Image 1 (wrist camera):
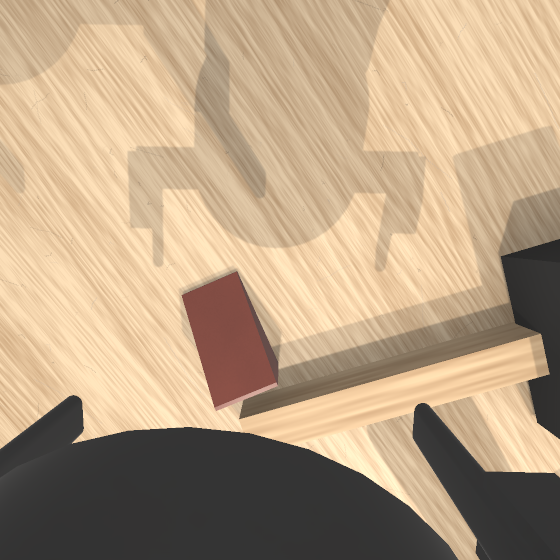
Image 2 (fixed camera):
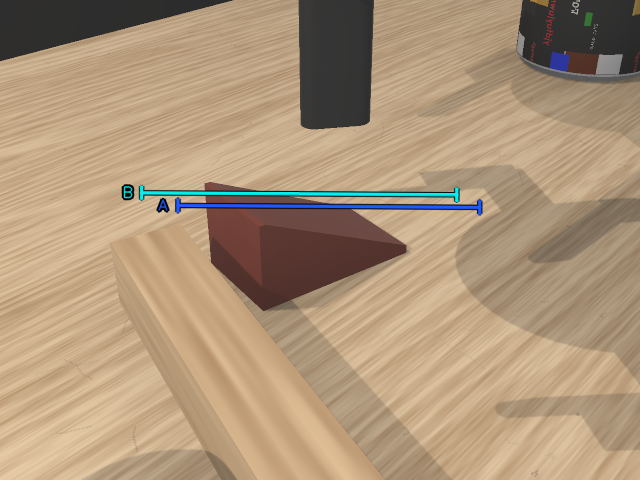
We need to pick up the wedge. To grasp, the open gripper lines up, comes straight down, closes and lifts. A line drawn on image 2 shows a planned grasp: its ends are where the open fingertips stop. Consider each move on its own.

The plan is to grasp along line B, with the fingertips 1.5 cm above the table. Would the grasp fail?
Yes.

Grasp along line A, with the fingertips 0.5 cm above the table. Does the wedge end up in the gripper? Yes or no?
No
